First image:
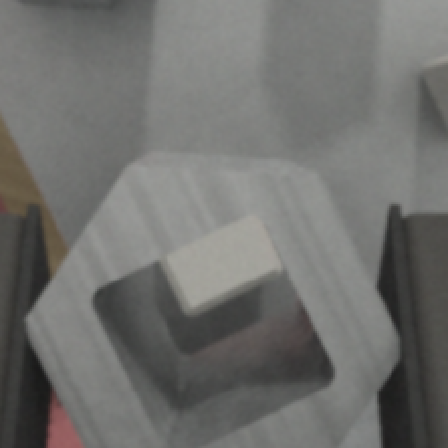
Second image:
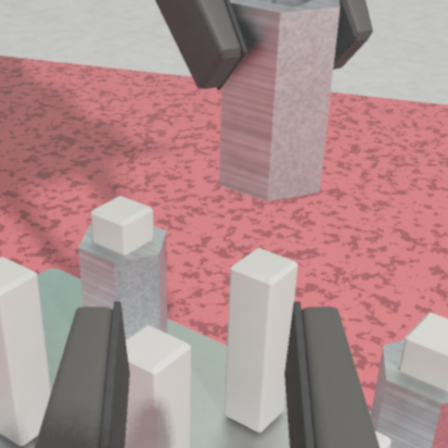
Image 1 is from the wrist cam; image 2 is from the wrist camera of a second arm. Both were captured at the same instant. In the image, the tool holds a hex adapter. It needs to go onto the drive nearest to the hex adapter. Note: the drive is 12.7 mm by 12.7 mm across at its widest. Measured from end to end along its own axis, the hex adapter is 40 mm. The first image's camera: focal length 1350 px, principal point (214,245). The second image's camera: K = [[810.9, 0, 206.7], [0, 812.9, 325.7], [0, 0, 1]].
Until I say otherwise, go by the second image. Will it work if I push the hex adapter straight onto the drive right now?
Yes. It's lined up and straight, so guide it straight on.
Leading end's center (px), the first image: (213,271)
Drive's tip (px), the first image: (212,247)
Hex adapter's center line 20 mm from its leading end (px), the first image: (213,298)
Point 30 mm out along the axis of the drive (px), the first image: (213,279)
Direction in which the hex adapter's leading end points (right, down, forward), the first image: [0.00, -0.09, 1.00]
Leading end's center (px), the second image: (270,177)
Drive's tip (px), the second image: (264,262)
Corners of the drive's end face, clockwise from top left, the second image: (234,264), (258,247), (294,261), (270,278)
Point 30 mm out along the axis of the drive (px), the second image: (272,149)
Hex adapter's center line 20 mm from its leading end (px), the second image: (276,93)
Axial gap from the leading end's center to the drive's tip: 23 mm
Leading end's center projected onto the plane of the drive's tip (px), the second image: (264,262)
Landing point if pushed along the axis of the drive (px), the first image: (213,248)
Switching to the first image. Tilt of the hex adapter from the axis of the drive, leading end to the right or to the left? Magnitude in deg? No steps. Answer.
0°
